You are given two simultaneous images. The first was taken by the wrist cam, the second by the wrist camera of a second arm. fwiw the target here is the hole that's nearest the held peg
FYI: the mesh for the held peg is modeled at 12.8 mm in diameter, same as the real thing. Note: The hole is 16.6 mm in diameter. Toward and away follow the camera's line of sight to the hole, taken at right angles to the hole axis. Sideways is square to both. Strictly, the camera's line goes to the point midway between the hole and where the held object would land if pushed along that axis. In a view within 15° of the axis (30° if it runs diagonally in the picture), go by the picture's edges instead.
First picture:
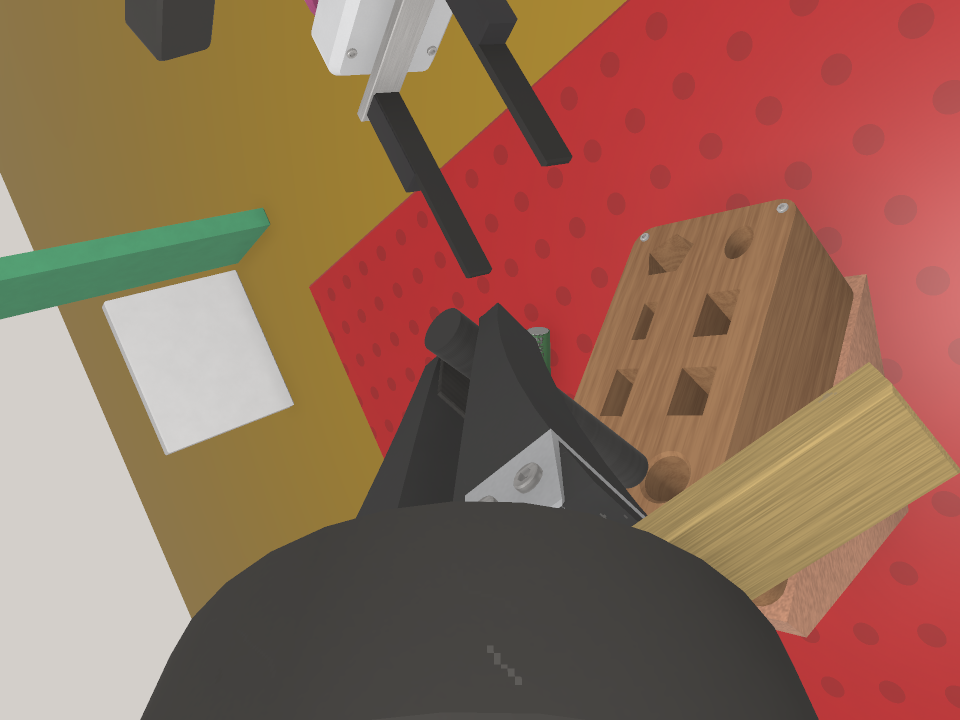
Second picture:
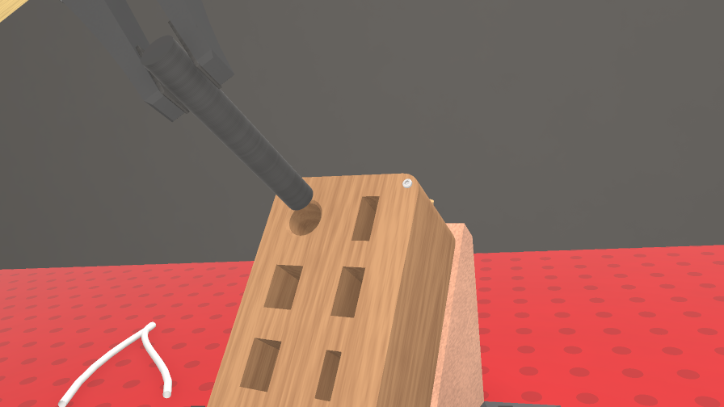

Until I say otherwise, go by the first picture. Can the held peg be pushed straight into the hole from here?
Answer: No. Tilt the held peg's back end 2.3 degrees away from the viewer, pivoting on its tip. Move the held peg 5.4 mm toward the top of the picture and 1.9 mm toward the viewer. Then push it straight in.
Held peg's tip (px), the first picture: (631, 470)
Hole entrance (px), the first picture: (664, 476)
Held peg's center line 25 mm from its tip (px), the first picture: (586, 436)
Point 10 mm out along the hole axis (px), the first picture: (648, 462)
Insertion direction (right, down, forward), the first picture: [0.66, 0.53, 0.53]
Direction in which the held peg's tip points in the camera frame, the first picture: [0.66, 0.49, 0.56]
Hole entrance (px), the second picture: (303, 217)
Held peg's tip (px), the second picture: (300, 197)
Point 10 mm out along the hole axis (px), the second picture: (292, 207)
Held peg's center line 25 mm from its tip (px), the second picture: (268, 165)
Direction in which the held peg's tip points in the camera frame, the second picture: [0.42, 0.52, 0.74]
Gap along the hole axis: 11.8 mm
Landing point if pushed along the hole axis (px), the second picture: (313, 210)
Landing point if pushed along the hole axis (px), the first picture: (650, 486)
